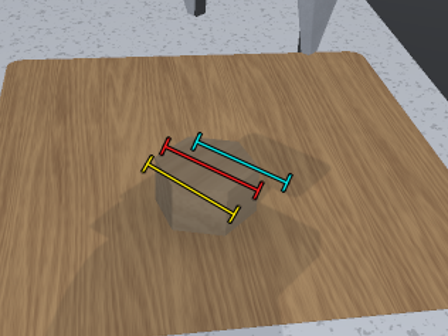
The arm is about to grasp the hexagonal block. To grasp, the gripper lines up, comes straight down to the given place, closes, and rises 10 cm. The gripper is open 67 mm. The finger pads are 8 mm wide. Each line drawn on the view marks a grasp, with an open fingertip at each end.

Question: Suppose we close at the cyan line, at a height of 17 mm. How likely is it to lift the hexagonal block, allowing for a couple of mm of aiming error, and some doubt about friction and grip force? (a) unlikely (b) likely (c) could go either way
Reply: a
